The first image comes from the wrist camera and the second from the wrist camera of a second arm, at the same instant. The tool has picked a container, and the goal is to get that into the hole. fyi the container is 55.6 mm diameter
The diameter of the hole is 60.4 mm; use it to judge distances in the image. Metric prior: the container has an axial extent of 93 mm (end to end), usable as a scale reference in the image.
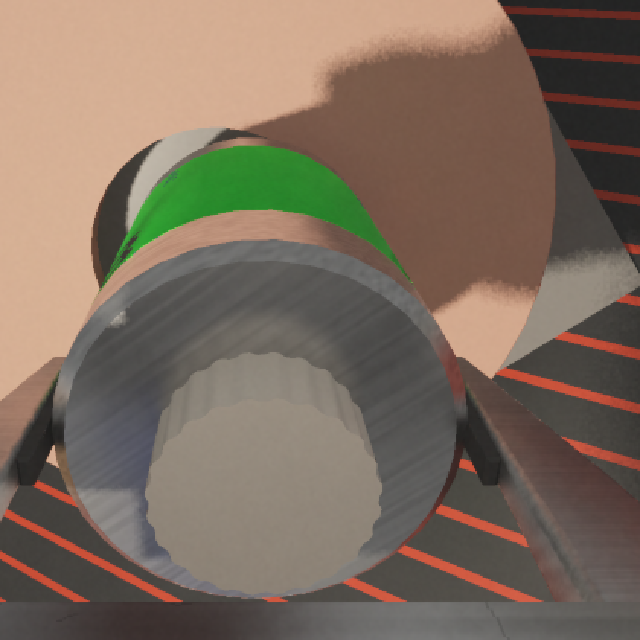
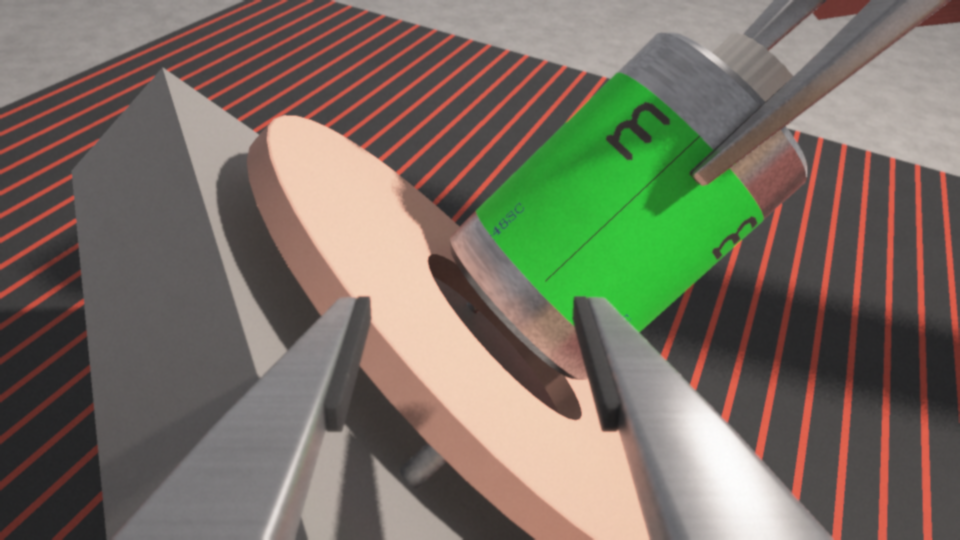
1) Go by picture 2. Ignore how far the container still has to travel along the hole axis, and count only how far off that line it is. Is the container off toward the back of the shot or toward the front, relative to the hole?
Toward the back
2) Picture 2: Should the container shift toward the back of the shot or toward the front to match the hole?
Toward the front
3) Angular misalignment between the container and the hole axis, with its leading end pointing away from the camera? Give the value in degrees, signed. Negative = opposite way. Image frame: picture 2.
-0.9
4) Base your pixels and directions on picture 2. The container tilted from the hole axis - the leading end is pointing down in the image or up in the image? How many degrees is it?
0.3° down
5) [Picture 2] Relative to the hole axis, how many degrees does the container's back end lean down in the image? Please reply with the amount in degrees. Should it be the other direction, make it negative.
-0.3
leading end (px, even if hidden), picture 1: (251, 257)
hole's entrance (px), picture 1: (217, 256)
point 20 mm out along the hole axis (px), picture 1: (213, 284)
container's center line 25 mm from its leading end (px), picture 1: (253, 295)
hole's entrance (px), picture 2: (506, 333)
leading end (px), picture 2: (514, 310)
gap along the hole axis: 5 mm
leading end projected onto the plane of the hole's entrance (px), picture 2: (502, 321)
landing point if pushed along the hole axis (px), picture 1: (251, 251)
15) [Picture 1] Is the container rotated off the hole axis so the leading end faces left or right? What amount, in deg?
0.9° left
